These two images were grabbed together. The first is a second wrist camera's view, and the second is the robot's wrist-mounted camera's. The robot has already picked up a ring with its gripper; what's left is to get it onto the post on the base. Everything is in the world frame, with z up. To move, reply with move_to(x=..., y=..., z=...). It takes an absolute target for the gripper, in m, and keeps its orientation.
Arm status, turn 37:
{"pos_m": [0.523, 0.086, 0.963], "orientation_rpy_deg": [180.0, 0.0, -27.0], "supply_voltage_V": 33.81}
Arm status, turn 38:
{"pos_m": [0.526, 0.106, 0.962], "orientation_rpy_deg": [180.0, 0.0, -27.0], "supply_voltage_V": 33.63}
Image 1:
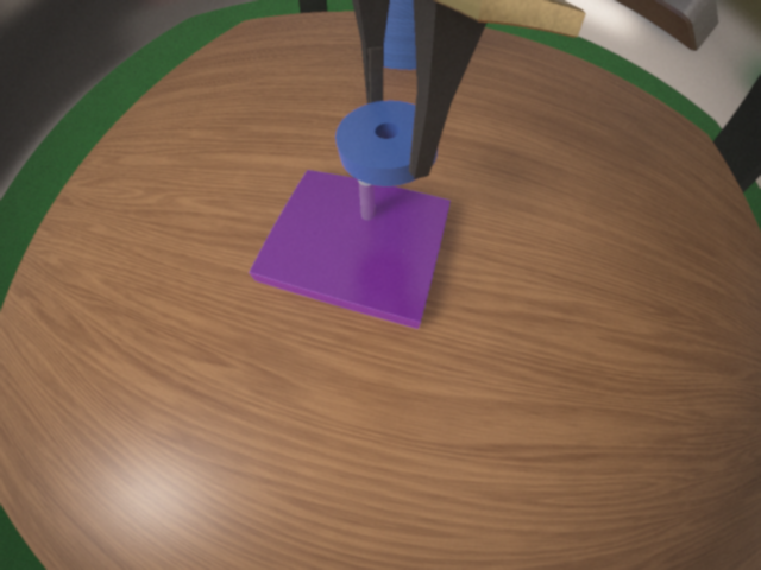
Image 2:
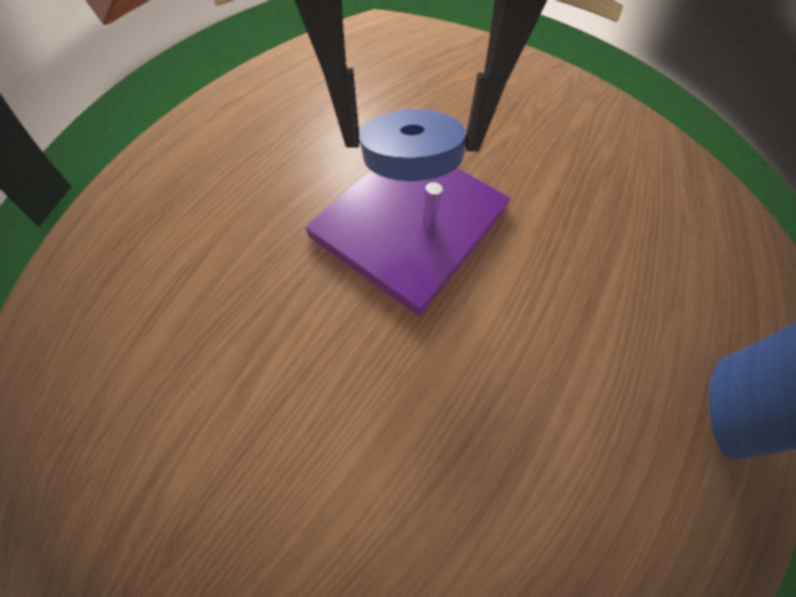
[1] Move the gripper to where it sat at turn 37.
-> move_to(x=0.523, y=0.086, z=0.963)
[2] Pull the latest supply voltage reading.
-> 33.63 V
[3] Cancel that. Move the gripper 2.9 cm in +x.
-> move_to(x=0.555, y=0.106, z=0.962)
